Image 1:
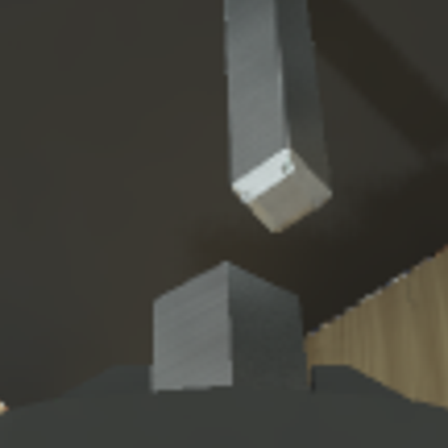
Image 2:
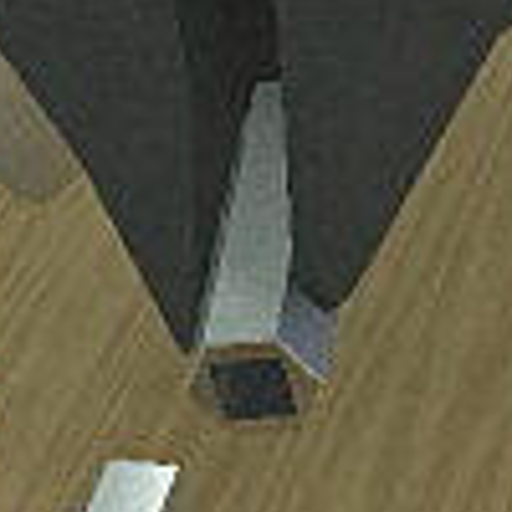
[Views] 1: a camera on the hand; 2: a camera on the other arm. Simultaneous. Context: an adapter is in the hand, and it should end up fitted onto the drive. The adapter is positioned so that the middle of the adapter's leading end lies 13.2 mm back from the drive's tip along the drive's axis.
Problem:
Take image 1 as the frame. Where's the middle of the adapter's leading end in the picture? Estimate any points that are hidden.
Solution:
x=227, y=332
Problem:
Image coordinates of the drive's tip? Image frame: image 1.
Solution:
x=282, y=200
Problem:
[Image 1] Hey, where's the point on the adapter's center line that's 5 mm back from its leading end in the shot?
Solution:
x=228, y=367
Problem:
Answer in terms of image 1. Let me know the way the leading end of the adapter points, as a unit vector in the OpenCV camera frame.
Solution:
[-0.03, -0.33, 0.94]
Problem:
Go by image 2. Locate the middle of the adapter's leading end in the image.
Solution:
x=253, y=389
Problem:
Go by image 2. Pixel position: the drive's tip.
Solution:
x=149, y=483
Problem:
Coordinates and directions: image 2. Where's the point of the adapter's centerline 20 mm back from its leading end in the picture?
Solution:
x=281, y=240
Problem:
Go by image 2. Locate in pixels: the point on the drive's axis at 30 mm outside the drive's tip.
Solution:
x=233, y=280
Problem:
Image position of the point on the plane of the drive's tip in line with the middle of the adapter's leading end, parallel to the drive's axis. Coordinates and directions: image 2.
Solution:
x=216, y=484
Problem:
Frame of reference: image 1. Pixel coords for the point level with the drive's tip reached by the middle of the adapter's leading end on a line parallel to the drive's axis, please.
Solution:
x=223, y=232
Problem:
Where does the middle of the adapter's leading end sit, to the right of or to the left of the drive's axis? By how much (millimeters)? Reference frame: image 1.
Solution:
left, 5 mm
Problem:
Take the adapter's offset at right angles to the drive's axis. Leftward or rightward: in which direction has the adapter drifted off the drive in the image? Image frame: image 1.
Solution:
Leftward
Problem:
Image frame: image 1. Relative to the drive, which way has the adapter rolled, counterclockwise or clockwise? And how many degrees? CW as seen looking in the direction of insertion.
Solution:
clockwise, 8°
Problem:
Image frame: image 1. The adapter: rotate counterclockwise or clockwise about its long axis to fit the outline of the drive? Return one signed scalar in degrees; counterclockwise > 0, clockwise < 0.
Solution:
+8
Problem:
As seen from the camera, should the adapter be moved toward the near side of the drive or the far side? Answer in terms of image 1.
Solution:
near
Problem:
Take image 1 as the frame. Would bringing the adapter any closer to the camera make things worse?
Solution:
No
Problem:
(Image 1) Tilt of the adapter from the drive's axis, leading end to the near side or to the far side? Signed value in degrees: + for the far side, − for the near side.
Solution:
+8
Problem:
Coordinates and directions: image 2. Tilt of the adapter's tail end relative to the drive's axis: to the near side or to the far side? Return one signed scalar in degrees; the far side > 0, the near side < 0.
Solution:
-4
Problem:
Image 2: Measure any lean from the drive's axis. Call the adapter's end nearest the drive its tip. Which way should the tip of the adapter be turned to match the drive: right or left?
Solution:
Left
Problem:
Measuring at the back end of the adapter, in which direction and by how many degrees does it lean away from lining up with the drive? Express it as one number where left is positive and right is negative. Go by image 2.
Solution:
+7°
